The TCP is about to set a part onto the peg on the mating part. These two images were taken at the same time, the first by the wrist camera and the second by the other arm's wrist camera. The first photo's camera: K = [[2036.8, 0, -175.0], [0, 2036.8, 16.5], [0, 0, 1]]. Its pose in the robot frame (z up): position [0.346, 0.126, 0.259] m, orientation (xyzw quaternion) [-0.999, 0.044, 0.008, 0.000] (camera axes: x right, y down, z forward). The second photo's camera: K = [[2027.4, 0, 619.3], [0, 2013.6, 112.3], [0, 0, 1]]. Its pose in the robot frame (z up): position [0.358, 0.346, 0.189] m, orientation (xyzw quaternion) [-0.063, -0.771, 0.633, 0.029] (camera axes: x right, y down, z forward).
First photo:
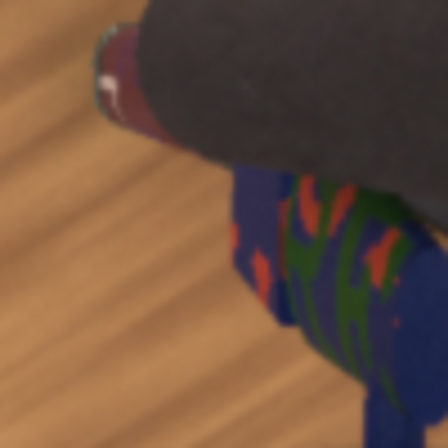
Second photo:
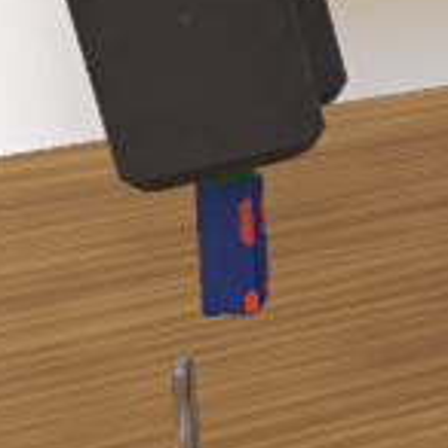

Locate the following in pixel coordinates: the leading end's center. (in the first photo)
[279, 192]
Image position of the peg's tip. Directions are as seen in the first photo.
[351, 122]
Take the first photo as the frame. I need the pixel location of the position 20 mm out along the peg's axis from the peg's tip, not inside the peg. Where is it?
[432, 139]
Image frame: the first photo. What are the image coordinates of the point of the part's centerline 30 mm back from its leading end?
[396, 304]
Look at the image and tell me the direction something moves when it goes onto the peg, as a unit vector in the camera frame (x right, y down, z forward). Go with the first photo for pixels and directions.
[0.02, 0.00, 1.00]
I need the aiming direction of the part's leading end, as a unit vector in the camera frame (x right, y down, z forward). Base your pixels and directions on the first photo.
[0.01, -0.11, 0.99]
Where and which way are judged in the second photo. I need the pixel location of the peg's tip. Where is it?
[181, 362]
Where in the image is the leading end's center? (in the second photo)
[236, 308]
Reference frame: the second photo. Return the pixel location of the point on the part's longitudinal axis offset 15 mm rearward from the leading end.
[229, 182]
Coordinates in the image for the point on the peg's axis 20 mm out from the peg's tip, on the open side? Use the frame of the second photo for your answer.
[168, 196]
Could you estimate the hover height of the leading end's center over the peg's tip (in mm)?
4.9 mm
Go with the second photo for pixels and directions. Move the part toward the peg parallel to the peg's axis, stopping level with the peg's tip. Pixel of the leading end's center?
[239, 347]
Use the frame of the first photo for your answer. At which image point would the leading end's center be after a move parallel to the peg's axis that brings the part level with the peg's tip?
[265, 186]
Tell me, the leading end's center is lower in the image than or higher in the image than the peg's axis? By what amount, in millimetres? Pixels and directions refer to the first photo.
lower, 4.5 mm
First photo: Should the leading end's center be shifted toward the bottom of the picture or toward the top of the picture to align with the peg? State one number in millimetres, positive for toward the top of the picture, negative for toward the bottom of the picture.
4.5
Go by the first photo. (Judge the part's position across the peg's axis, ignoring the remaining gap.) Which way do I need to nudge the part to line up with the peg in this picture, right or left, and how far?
Right, 6.1 mm
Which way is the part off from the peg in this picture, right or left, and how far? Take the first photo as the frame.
Left, 6.1 mm
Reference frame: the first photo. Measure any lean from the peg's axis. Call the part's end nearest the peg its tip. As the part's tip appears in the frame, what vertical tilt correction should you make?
Tip tilted down
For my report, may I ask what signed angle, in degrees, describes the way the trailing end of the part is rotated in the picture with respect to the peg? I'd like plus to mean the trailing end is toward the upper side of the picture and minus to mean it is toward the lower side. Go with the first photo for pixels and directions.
-6°
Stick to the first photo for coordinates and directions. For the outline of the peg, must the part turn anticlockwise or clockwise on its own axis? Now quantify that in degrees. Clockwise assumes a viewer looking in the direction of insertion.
anticlockwise, 1 degree
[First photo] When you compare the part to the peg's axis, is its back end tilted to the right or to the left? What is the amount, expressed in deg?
0 degrees
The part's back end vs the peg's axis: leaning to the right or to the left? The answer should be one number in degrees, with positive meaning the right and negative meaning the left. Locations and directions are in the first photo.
0
